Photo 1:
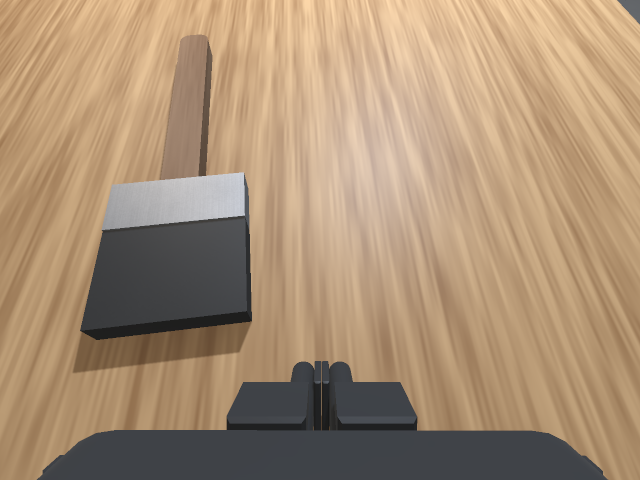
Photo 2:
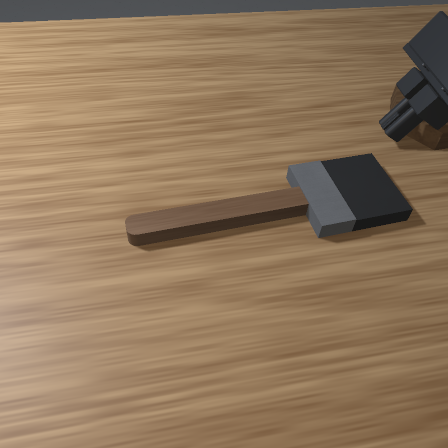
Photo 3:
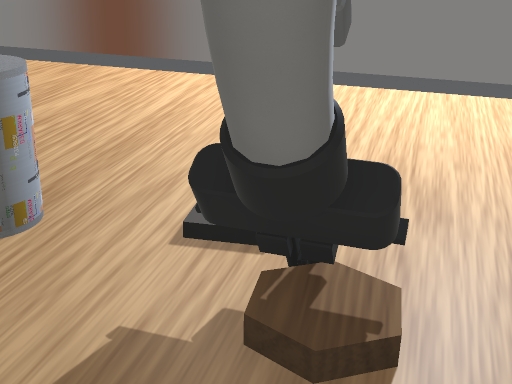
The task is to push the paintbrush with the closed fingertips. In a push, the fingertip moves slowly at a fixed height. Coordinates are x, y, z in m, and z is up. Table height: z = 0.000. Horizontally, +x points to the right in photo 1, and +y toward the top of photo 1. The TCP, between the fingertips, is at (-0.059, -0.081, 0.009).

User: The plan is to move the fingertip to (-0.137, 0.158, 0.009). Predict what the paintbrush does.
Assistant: It slides along with almost no turn.

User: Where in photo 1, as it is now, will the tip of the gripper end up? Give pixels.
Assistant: (210, 23)
